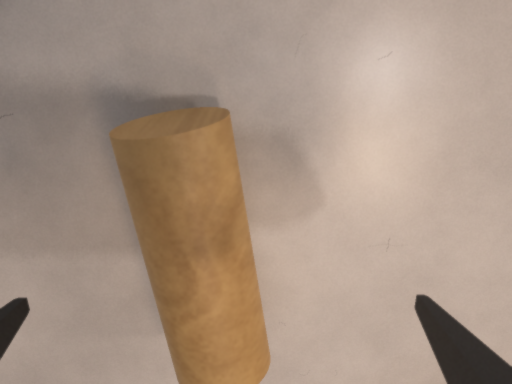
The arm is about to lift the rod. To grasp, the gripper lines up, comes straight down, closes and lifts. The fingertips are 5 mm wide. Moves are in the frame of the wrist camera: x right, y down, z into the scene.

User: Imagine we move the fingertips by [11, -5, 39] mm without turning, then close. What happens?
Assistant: It's held firmly, and lifts cleanly.
